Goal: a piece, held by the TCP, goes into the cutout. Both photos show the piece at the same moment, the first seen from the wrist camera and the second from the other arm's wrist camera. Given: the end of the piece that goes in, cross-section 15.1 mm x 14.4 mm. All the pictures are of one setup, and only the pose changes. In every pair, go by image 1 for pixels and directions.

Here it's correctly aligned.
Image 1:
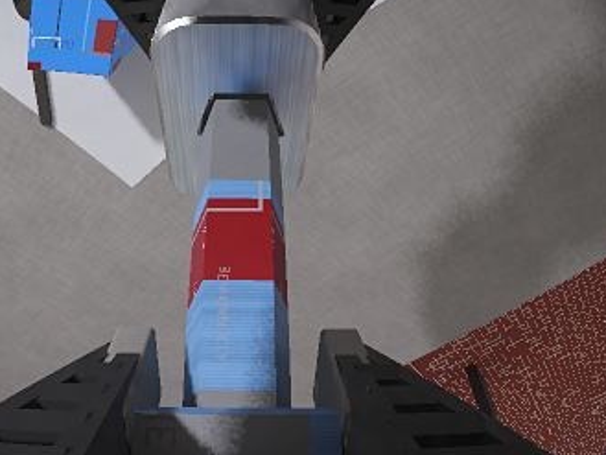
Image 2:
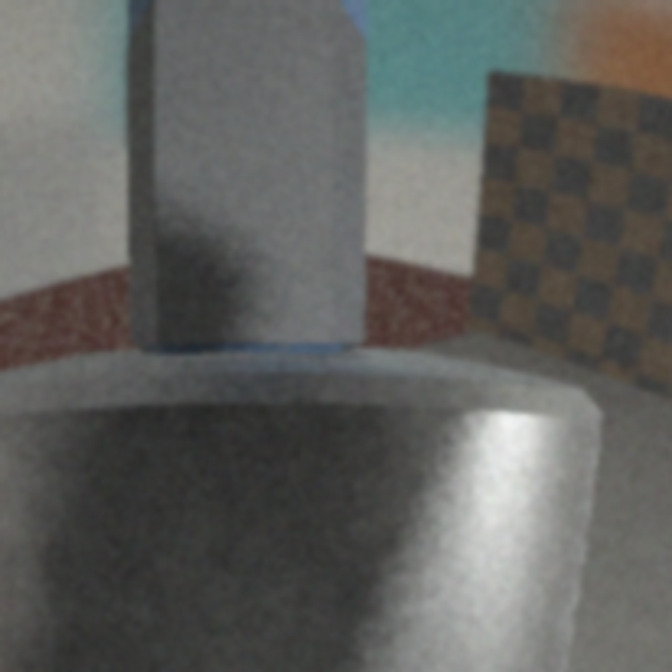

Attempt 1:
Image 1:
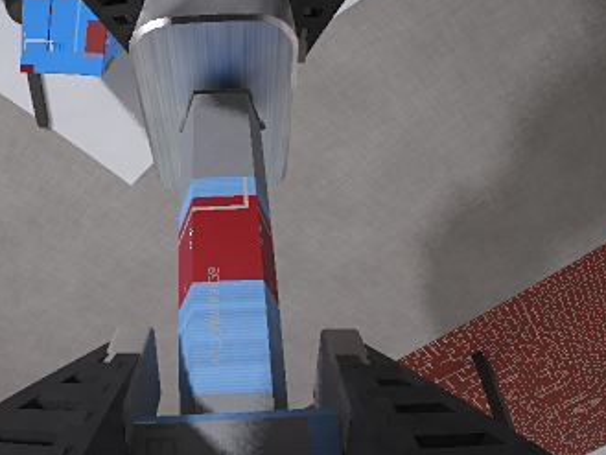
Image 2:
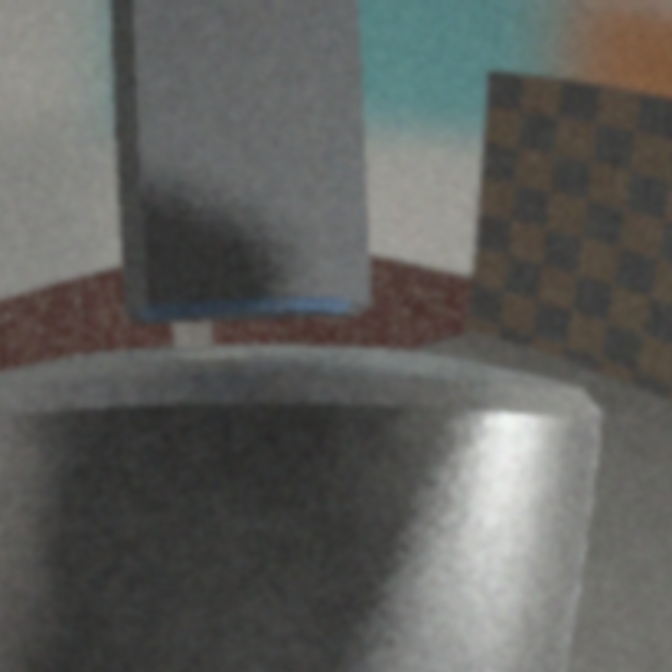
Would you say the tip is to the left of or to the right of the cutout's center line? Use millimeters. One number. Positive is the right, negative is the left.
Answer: 0

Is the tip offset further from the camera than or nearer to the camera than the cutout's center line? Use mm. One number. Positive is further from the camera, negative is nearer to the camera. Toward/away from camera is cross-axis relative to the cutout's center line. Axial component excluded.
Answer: -2

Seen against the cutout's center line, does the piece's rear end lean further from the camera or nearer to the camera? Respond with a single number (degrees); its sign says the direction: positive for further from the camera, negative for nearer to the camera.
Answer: 1
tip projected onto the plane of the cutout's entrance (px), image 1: (221, 109)

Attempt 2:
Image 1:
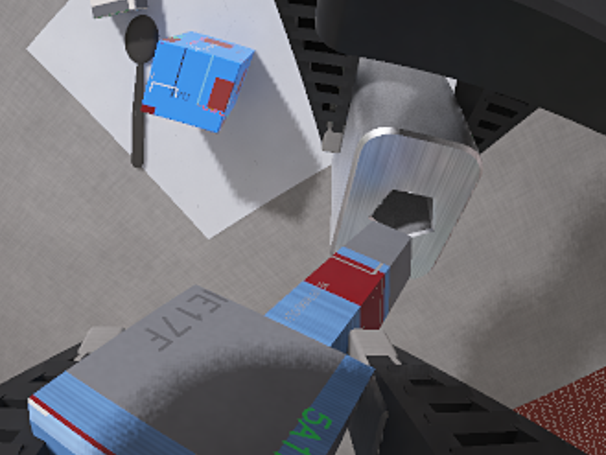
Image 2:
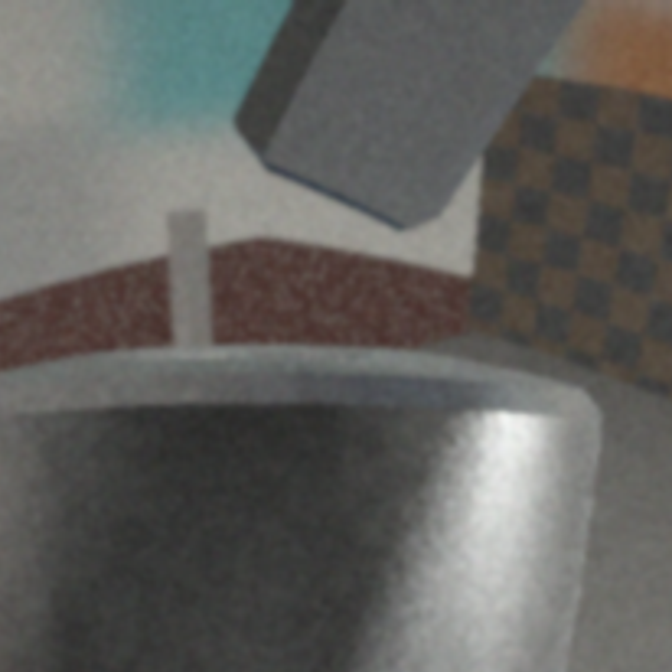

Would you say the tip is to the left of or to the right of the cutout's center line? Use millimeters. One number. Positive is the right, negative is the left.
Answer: -6

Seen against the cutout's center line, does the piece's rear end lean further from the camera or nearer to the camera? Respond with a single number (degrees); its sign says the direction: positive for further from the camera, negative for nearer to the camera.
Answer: -31
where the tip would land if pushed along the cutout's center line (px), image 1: (381, 217)
